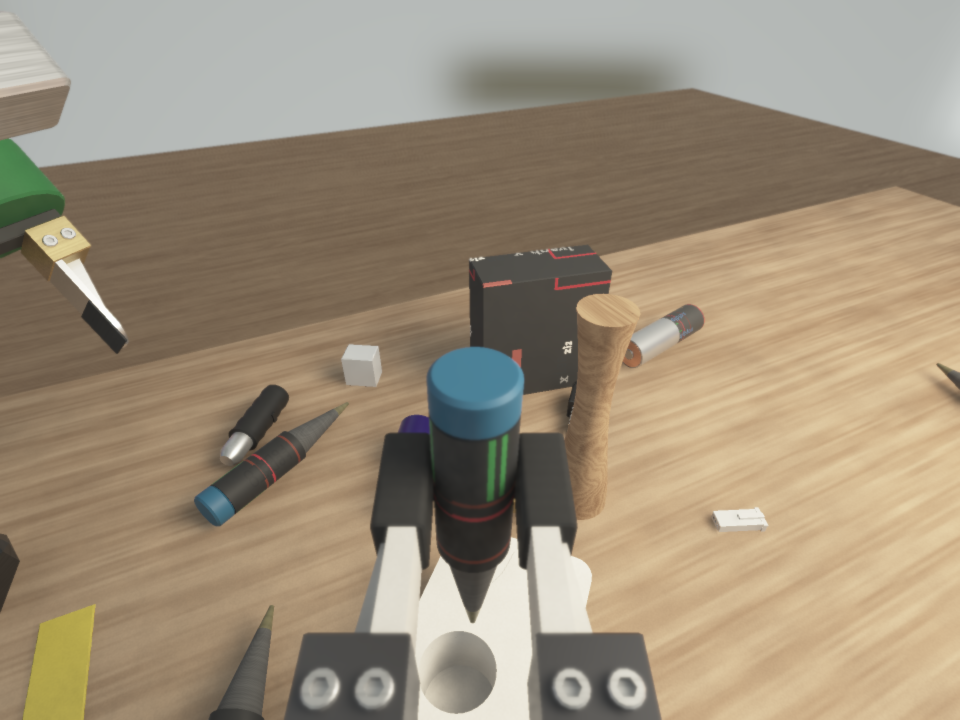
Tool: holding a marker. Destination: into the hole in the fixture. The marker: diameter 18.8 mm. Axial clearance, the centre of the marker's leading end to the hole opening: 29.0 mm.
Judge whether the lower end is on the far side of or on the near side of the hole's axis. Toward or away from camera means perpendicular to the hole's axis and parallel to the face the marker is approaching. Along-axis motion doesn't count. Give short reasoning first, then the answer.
Lower end at (472, 620), hole at (457, 669)
Gap along the axis ≈ 29.0 mm
Pushed straight in, it lands at (473, 664)
Its miss has a component of 4.8 px to the far side
Scale that way ≈ 3.17 px/mm
Offset = 4.8 / 3.17 = 1.5 mm
=> Far side
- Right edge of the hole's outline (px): (496, 667)
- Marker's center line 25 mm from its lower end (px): (473, 574)
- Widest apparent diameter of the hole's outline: 83 px
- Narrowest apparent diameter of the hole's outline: 78 px
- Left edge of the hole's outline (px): (418, 672)
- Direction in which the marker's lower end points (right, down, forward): [-0.01, 0.79, 0.62]
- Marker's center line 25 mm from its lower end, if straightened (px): (471, 574)
